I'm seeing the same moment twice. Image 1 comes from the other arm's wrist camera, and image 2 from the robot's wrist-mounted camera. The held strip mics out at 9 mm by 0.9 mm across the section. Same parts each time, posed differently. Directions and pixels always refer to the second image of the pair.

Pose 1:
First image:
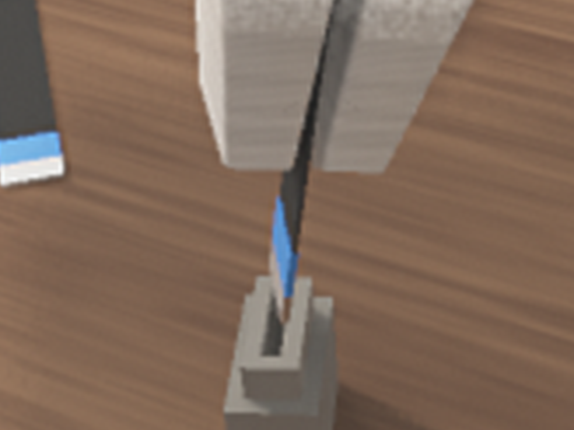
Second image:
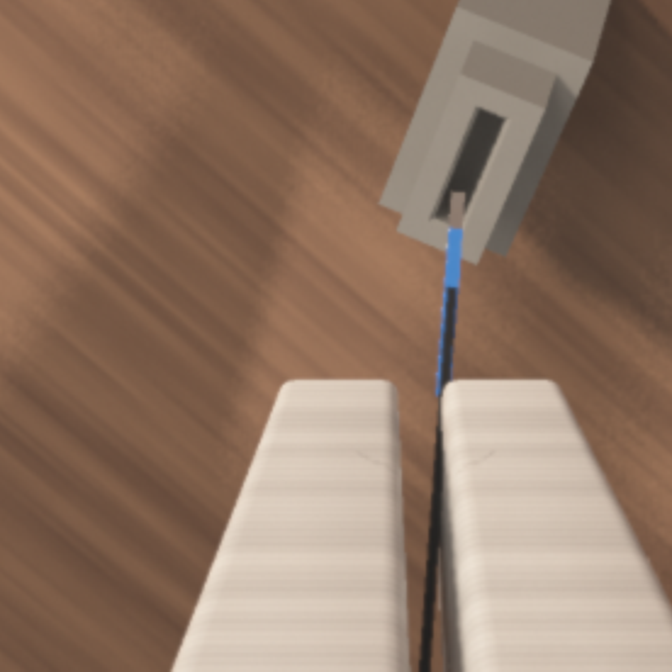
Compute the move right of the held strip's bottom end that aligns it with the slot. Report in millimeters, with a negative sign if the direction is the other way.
-0.8
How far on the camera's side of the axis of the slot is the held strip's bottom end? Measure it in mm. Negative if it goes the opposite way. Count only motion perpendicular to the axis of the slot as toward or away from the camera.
-1.9
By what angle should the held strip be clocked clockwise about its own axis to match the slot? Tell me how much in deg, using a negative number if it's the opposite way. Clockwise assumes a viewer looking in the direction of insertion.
+15
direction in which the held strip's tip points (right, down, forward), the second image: [0.09, -0.48, 0.87]

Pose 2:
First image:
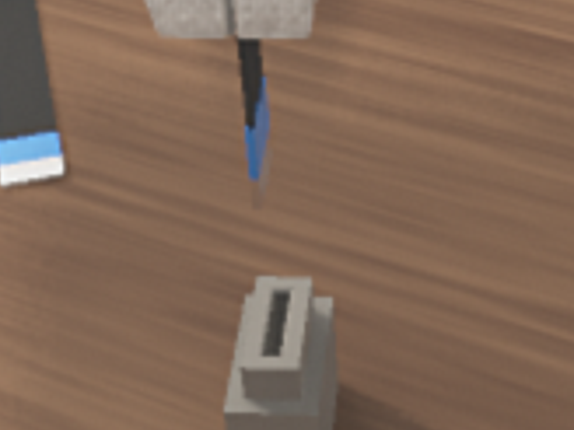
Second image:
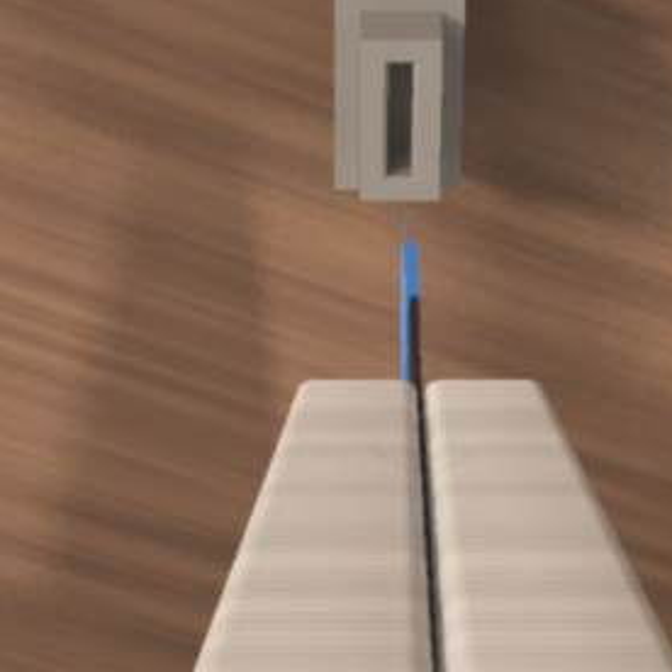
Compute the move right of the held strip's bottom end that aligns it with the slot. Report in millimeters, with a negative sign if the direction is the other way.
0.0
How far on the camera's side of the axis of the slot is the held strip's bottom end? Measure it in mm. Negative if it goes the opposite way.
0.0
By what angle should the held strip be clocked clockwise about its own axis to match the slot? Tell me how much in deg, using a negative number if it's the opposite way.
0
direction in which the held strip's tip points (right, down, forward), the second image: [0.00, -0.41, 0.91]
